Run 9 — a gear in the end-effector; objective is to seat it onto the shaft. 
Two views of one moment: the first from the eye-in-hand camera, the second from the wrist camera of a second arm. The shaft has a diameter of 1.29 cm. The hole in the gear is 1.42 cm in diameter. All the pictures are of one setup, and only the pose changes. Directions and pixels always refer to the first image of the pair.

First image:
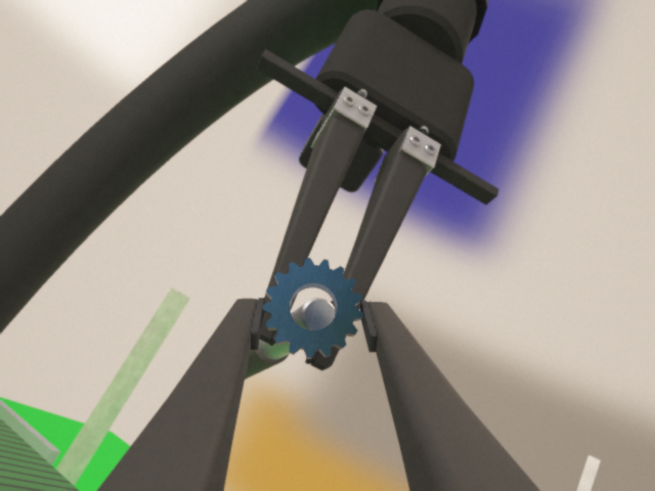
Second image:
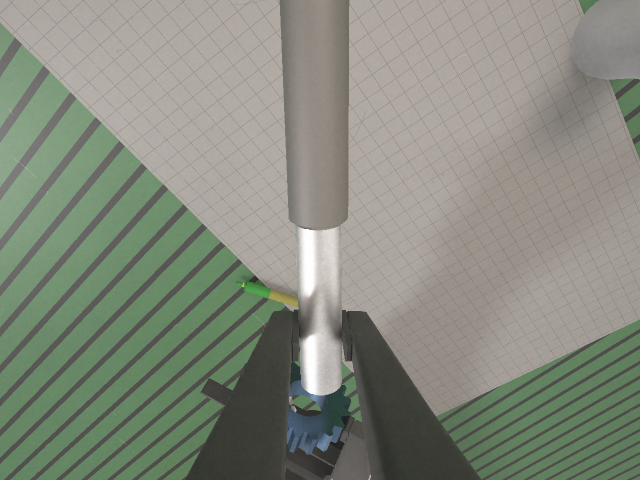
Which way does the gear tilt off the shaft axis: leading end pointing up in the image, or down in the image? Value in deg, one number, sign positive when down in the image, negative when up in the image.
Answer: -6
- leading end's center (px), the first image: (312, 310)
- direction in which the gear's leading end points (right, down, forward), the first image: [-0.06, 0.25, 0.97]
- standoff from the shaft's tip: 6.9 mm

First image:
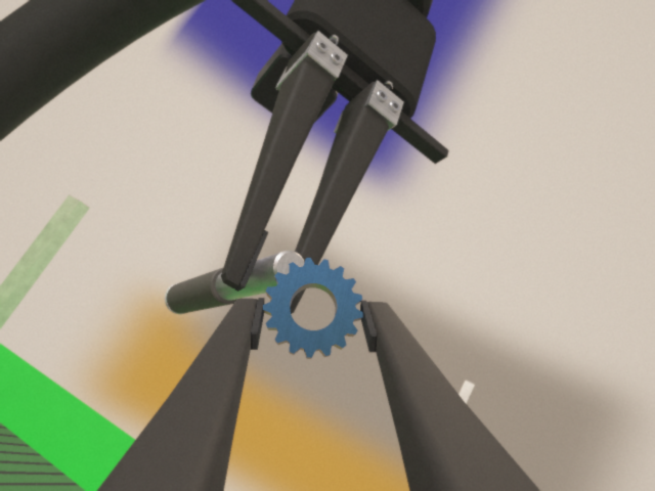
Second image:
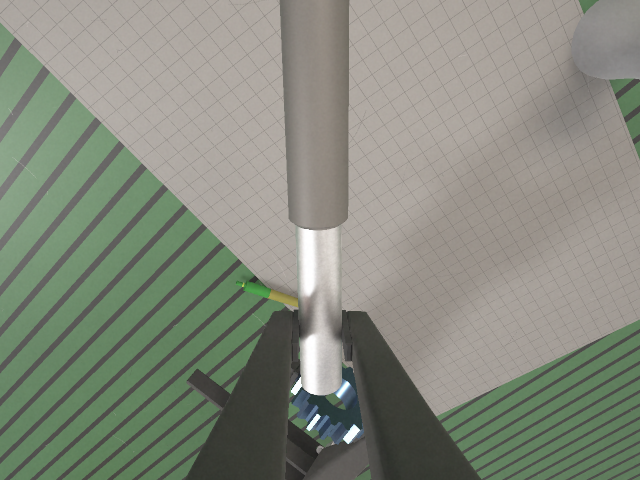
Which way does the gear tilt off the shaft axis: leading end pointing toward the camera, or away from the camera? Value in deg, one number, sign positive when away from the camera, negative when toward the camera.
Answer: 28
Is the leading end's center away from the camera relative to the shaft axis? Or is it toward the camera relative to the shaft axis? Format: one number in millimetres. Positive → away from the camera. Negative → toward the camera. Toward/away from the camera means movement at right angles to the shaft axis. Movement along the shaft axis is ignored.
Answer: -3.7
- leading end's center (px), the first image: (312, 310)
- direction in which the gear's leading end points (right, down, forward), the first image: [-0.06, 0.25, 0.97]
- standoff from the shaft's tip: 14.6 mm

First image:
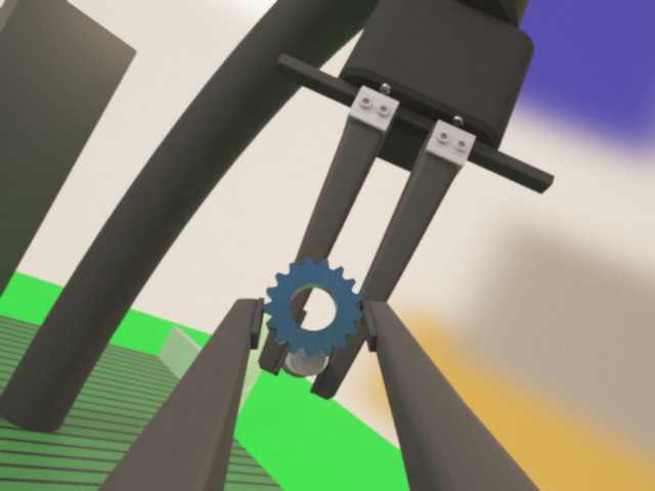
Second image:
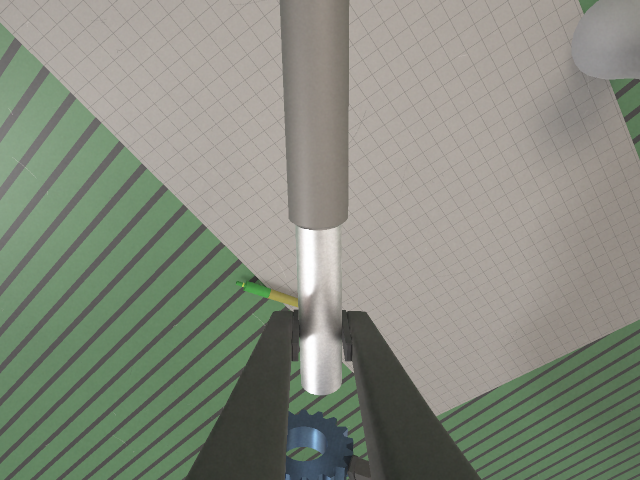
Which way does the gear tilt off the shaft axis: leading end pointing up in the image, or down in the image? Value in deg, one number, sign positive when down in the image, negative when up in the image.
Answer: 2
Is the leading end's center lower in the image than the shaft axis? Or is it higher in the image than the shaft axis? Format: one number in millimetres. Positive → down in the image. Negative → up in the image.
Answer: -14.1
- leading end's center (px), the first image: (312, 310)
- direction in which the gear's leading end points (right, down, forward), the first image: [-0.06, 0.25, 0.97]
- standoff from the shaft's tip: 11.7 mm

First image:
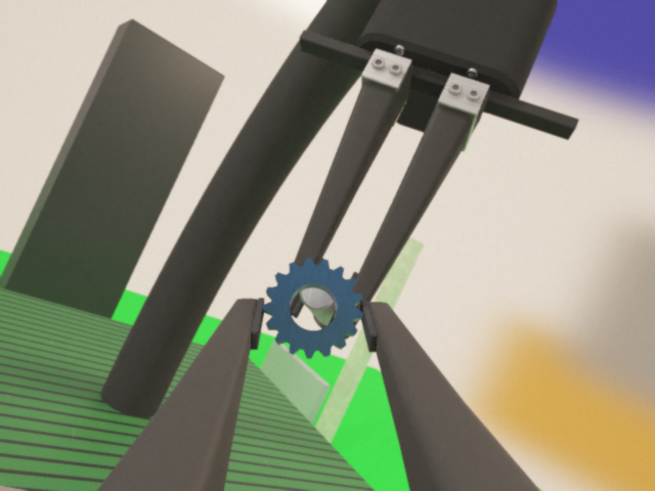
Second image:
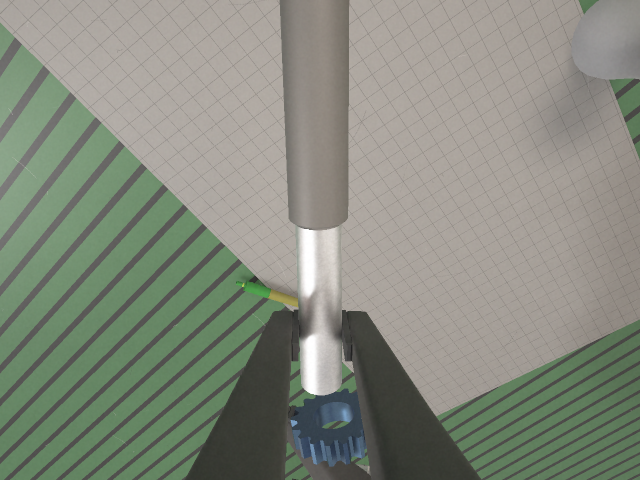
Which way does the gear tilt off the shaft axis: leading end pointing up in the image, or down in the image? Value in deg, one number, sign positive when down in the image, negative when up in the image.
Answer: 0
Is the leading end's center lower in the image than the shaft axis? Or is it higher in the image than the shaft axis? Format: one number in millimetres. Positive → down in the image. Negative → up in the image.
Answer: 8.9
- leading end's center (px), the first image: (312, 310)
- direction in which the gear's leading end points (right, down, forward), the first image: [-0.06, 0.25, 0.97]
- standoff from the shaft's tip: 19.4 mm

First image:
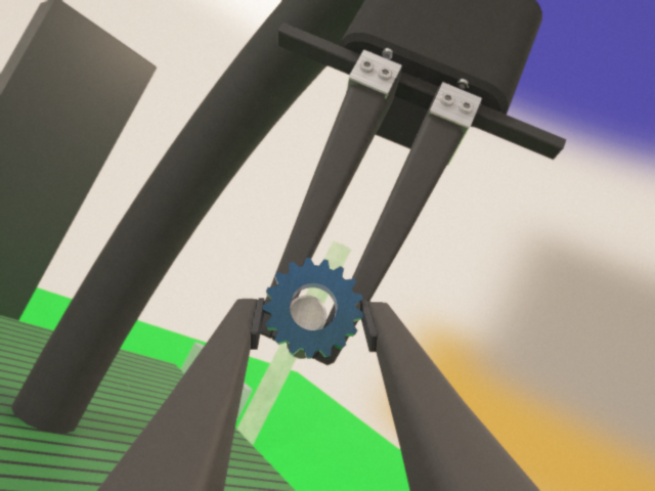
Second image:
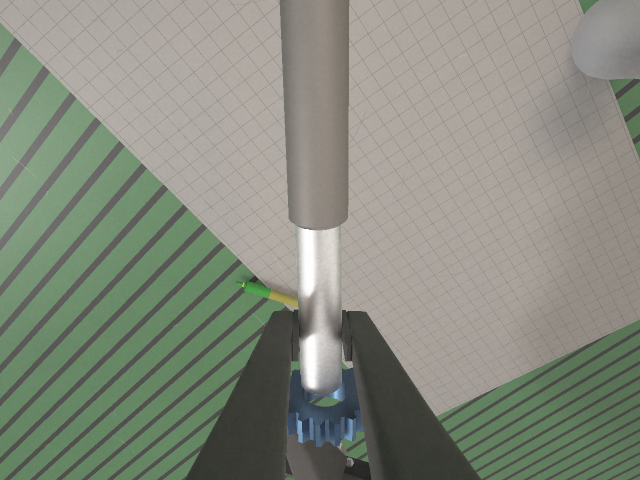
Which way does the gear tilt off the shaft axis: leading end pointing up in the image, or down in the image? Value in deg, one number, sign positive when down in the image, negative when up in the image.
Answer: 0
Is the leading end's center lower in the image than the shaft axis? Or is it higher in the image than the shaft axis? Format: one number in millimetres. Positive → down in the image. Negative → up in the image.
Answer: -1.3
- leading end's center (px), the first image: (312, 310)
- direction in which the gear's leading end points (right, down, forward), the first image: [-0.06, 0.25, 0.97]
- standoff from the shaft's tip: 1.3 mm

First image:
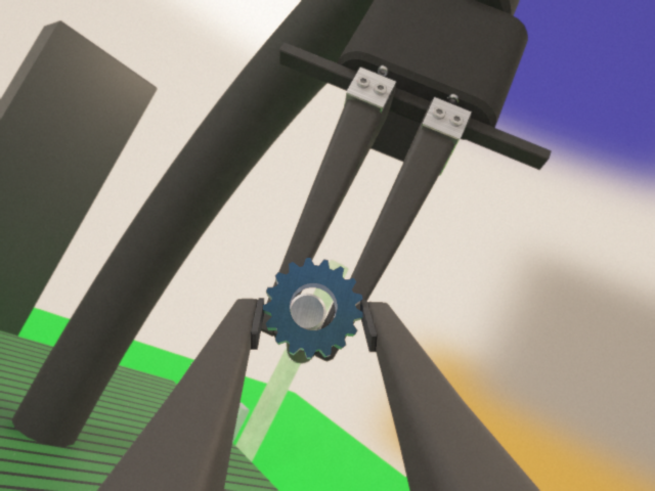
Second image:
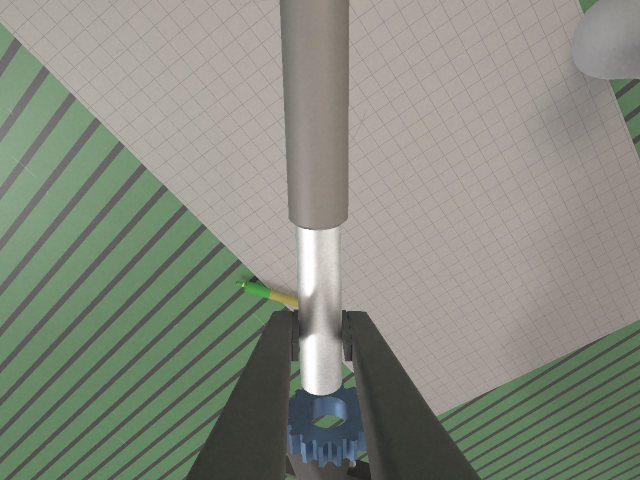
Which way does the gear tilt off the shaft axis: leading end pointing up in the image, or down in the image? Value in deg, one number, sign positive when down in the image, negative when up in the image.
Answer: -2
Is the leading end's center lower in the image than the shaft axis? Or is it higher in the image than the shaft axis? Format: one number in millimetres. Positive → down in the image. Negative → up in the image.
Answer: 1.5
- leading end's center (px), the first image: (312, 310)
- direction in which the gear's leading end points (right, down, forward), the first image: [-0.06, 0.25, 0.97]
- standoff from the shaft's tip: 11.8 mm
